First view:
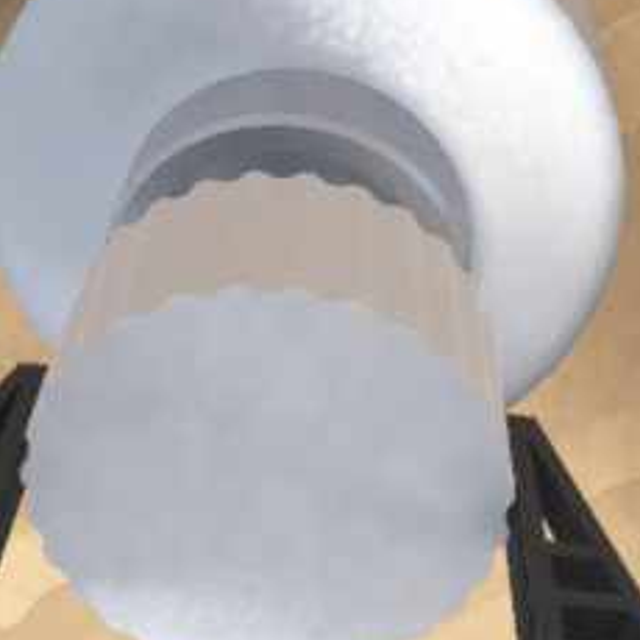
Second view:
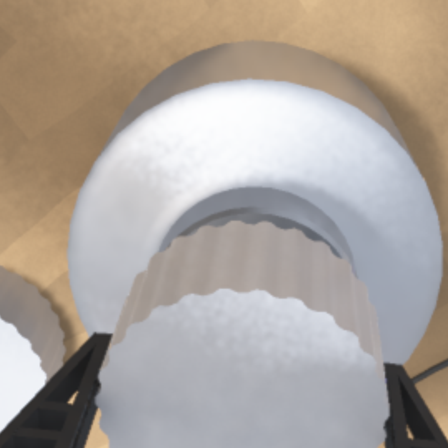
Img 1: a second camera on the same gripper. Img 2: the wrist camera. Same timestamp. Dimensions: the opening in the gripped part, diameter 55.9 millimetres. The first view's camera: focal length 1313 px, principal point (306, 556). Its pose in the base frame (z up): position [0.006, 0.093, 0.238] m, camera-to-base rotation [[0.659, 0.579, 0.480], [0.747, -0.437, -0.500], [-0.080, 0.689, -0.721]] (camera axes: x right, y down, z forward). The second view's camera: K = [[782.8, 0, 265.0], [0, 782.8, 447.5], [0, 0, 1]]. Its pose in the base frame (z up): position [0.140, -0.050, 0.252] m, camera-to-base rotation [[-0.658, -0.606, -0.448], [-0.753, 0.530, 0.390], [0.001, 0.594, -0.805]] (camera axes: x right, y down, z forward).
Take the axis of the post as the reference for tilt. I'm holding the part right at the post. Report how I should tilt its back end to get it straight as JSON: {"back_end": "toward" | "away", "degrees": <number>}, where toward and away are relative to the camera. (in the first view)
{"back_end": "away", "degrees": 4}
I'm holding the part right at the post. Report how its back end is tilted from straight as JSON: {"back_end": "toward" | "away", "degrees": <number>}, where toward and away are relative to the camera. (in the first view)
{"back_end": "toward", "degrees": 4}
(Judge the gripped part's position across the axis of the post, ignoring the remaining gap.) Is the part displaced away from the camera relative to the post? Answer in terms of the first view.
Yes
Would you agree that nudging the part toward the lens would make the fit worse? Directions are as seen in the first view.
No
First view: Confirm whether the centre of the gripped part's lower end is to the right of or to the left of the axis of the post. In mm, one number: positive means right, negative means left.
1.2
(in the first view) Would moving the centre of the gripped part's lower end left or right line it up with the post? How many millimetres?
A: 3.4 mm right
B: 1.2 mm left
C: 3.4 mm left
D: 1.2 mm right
B
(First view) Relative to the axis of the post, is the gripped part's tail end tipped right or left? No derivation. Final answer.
Right
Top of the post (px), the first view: (285, 293)
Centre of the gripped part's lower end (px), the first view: (280, 376)
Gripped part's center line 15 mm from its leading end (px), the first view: (273, 438)
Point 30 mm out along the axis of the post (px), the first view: (264, 418)
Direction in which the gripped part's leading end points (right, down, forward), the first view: [0.04, -0.64, 0.76]
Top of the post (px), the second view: (254, 314)
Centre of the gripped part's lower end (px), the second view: (249, 342)
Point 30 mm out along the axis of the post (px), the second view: (253, 376)
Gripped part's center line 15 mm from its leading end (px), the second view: (246, 379)
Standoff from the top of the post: 17.9 mm
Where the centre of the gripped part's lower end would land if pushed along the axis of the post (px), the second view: (250, 307)
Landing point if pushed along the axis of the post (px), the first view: (291, 305)
